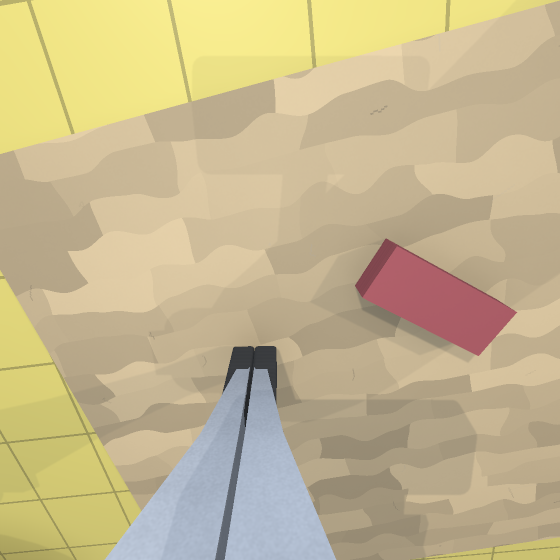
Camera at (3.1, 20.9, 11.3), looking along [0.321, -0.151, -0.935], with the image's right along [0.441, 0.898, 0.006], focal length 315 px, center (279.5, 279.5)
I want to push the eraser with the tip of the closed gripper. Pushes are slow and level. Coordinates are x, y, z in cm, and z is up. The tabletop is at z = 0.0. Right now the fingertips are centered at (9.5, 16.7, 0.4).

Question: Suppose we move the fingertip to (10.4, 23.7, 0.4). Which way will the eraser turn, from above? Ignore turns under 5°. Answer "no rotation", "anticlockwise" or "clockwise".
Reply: no rotation
